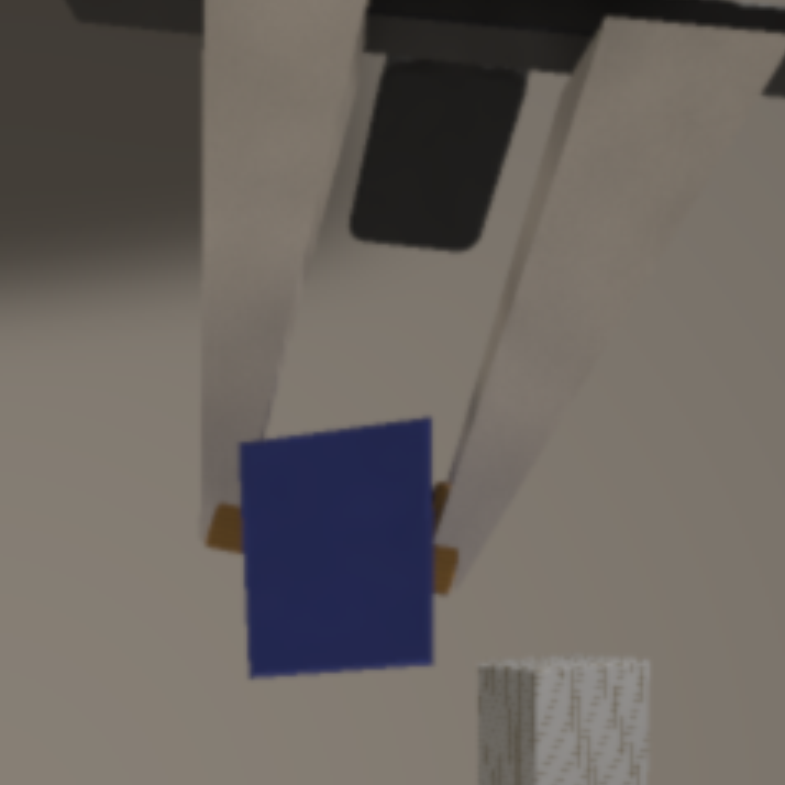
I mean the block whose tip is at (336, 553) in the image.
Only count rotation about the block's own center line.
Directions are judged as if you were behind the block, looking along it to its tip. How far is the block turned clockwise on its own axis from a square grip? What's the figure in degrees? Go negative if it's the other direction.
17
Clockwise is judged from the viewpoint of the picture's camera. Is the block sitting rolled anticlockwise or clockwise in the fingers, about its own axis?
Anticlockwise
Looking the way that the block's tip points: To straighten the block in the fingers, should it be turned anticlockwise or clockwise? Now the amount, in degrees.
Anticlockwise, 17°
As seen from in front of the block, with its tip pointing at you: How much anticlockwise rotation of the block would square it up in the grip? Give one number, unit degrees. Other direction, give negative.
-17
